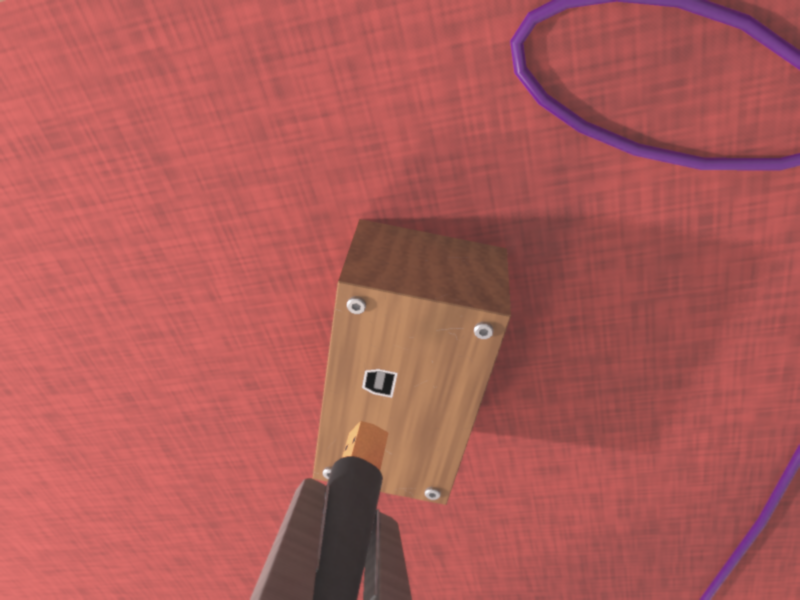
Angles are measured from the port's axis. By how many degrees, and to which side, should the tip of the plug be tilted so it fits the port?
2° to the left
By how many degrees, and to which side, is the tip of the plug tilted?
2° to the right
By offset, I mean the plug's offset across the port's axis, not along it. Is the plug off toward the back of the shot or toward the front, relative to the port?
Toward the front
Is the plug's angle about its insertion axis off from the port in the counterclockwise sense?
No.
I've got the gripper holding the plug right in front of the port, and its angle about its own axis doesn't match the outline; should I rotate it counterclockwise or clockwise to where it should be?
Rotate it 24° counterclockwise.
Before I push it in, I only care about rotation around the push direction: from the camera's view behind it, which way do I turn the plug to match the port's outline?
Counterclockwise
